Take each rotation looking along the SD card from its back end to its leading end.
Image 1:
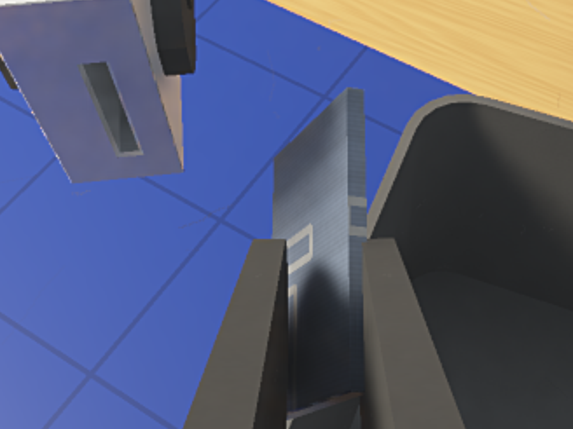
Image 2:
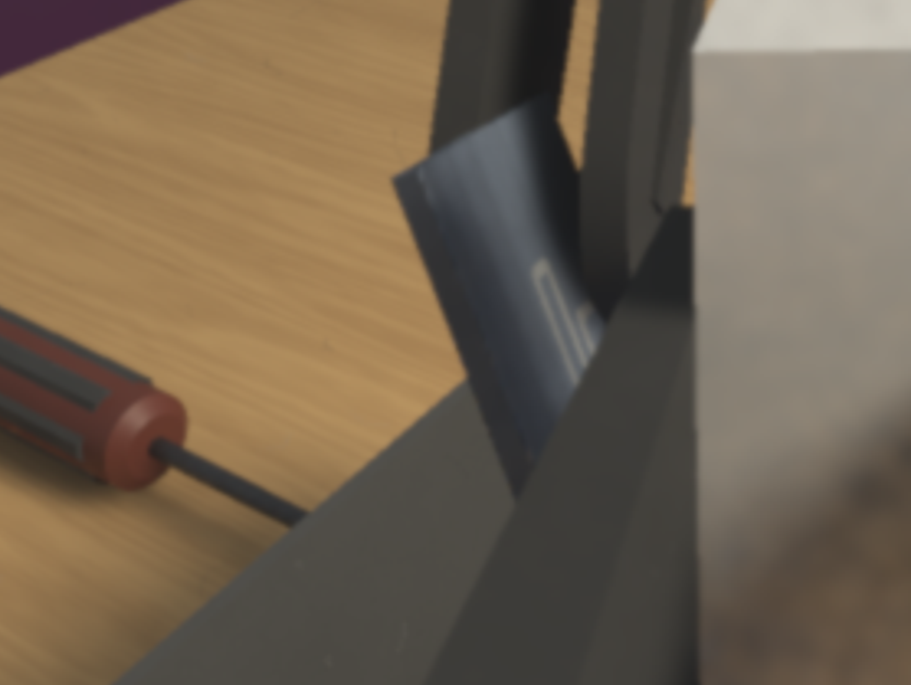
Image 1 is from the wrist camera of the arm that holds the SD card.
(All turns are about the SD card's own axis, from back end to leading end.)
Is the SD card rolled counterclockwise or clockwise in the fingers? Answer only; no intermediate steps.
clockwise
